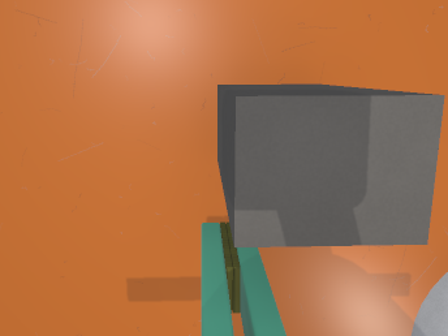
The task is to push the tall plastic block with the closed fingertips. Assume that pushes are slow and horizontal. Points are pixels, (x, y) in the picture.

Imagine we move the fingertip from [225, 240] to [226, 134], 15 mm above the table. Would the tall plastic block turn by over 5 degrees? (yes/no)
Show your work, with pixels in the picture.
In the picture, it goes mostly up.
The center of mass is at [290, 140]. Projected to the push's height, it's at [275, 128].
The push's line passes left of the center of mass.
Pushing up, left of the center of mass, turns it clockwise.
Answer: yes
